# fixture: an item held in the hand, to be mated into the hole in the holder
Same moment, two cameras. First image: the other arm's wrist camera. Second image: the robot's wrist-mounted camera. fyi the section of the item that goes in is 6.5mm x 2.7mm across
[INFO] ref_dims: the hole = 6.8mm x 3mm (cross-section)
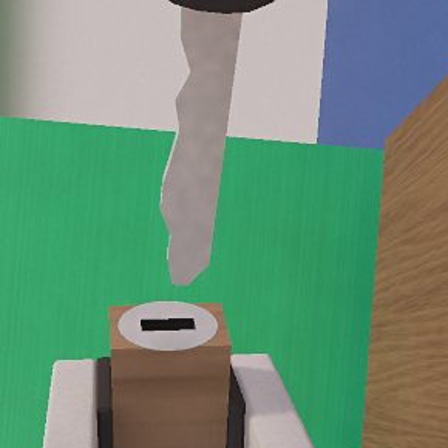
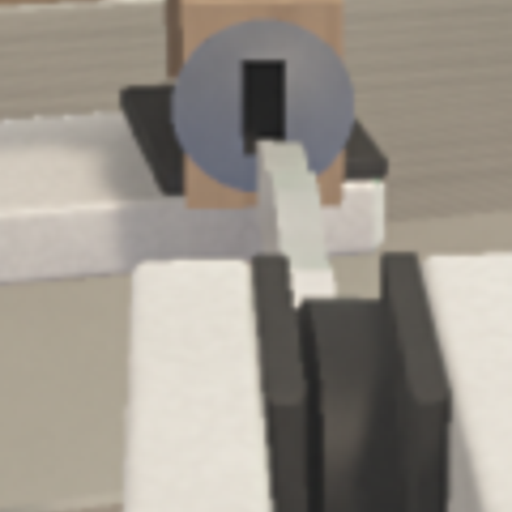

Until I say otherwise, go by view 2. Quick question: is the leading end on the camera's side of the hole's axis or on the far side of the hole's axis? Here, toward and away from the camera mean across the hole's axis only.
far side
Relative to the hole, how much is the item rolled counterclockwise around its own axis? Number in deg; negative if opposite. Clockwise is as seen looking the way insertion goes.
-3
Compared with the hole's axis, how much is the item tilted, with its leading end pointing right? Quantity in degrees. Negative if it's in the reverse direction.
-1
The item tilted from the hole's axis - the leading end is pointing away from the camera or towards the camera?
towards
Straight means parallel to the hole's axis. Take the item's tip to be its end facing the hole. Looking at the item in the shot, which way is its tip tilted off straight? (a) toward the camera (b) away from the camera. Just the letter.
a
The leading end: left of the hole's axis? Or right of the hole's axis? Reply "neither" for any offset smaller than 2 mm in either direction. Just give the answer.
neither
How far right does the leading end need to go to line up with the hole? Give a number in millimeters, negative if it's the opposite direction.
-0.6
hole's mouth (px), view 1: (167, 324)
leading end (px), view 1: (179, 280)
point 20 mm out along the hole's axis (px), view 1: (169, 170)
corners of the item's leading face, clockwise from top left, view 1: (171, 275), (186, 276), (187, 285), (171, 284)
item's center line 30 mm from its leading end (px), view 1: (209, 18)
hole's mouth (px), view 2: (263, 107)
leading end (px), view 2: (278, 155)
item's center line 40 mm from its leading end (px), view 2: (337, 485)
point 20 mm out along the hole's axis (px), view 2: (275, 213)
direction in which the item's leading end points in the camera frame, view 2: [-0.09, -0.49, 0.87]
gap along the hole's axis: 5.8 mm
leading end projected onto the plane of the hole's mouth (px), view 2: (274, 126)
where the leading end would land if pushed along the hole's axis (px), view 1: (178, 321)
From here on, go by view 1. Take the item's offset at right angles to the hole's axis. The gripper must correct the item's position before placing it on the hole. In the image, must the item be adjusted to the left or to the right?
To the left
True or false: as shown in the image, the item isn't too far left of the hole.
True
